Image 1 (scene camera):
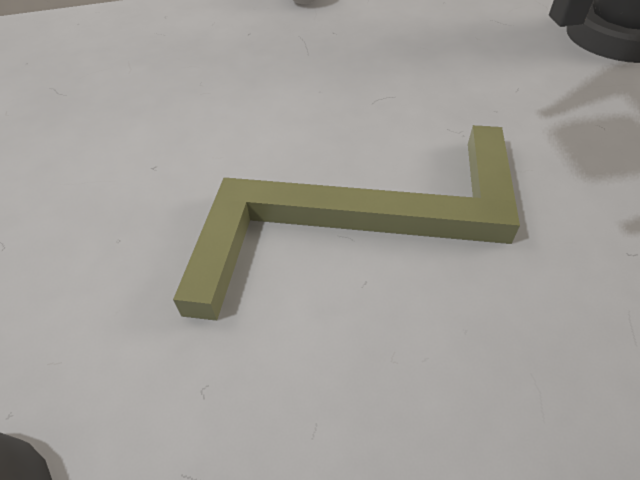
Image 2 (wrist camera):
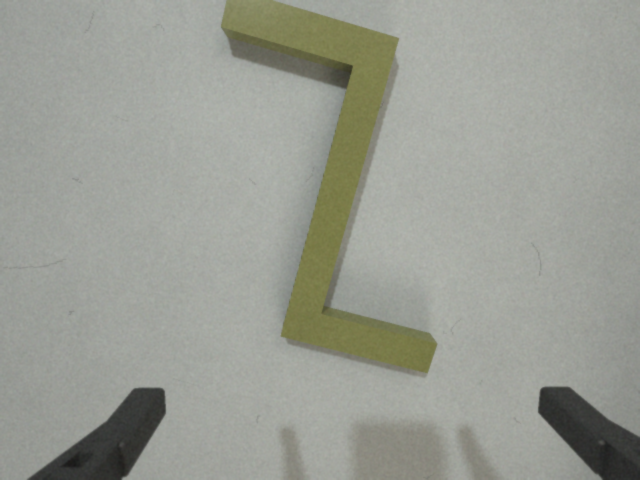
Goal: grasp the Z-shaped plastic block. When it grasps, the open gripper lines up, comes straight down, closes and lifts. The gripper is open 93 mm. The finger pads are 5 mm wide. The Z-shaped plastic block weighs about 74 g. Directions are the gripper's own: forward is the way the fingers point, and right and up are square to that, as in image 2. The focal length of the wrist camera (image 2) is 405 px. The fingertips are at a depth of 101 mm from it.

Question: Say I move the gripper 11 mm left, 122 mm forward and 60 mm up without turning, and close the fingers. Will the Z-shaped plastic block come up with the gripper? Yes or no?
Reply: Yes

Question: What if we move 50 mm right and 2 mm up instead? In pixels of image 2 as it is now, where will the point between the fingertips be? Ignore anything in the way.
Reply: (553, 393)

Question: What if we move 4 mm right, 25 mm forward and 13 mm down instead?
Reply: (358, 394)

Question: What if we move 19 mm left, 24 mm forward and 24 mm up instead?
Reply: (282, 280)

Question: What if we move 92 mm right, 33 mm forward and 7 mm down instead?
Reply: (617, 365)

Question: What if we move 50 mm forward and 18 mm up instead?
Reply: (341, 278)

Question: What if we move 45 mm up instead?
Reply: (357, 220)

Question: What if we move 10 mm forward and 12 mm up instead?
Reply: (350, 337)
